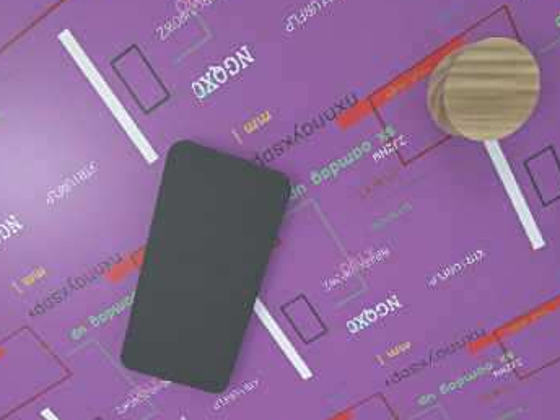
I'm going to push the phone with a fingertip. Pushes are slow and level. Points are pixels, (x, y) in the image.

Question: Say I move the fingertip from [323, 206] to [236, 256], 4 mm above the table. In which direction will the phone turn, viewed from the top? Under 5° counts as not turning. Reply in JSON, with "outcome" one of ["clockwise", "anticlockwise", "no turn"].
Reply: {"outcome": "anticlockwise"}
